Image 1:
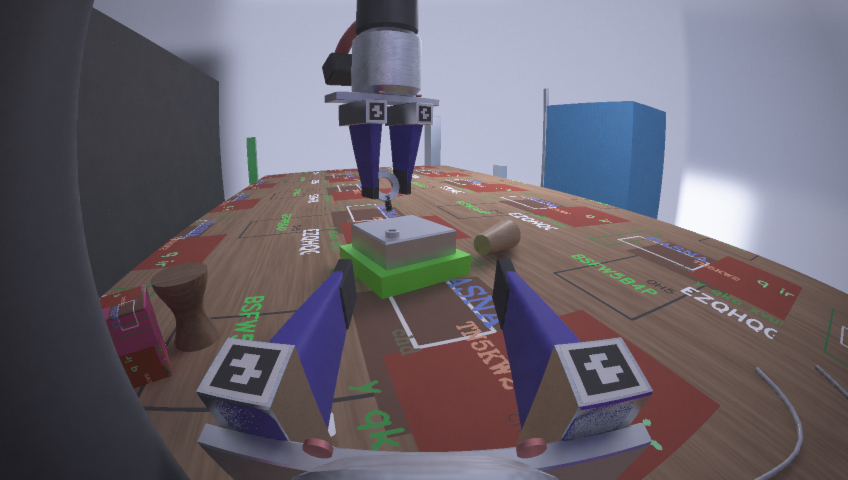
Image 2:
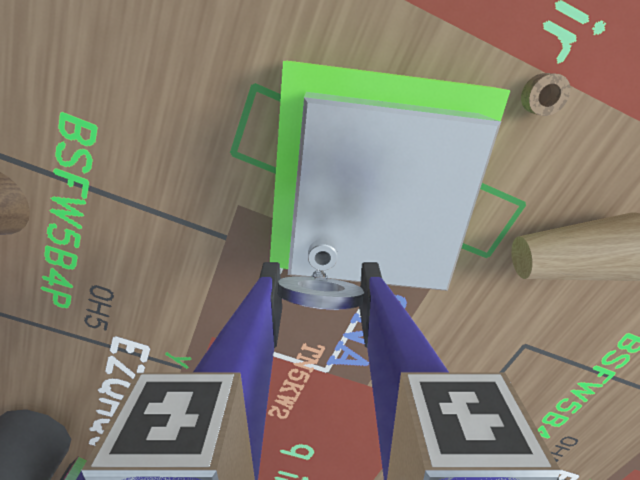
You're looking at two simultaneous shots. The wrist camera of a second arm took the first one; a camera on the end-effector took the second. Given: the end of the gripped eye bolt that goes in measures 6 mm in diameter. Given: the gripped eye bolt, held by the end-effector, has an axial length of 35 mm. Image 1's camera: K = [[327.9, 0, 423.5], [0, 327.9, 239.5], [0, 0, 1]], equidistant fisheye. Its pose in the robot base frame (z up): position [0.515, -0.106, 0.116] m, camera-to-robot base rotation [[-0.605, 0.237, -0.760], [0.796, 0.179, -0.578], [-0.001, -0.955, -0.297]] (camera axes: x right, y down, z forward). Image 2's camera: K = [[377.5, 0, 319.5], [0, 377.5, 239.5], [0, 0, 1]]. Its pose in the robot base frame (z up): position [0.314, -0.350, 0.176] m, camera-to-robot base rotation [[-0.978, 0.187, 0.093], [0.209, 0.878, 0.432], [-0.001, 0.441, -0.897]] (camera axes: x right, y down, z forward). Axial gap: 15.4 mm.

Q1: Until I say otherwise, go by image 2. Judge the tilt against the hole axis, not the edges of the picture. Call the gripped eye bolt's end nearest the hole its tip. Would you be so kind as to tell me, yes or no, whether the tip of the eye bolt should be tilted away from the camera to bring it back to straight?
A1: No

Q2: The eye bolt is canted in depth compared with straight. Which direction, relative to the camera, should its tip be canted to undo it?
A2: Toward the camera

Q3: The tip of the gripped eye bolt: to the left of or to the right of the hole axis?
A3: left

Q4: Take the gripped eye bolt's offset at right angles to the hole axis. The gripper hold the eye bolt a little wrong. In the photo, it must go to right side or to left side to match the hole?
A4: Right side

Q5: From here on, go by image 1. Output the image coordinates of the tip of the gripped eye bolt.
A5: (389, 211)

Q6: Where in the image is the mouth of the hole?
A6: (392, 230)

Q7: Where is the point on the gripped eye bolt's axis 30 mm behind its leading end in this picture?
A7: (382, 175)

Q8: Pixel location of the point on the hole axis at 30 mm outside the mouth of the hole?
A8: (391, 193)

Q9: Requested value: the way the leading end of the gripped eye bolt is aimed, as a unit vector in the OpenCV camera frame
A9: [0.22, 0.98, 0.01]

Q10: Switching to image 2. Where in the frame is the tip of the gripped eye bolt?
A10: (319, 277)

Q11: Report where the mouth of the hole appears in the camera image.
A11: (322, 258)

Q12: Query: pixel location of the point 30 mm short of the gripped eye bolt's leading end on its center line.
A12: (321, 298)

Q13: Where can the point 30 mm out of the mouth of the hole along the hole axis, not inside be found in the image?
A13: (323, 303)

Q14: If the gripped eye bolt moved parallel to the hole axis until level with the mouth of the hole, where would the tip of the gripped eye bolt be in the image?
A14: (319, 256)

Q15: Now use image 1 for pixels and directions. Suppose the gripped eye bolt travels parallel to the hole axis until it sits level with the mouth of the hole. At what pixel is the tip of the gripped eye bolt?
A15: (390, 230)
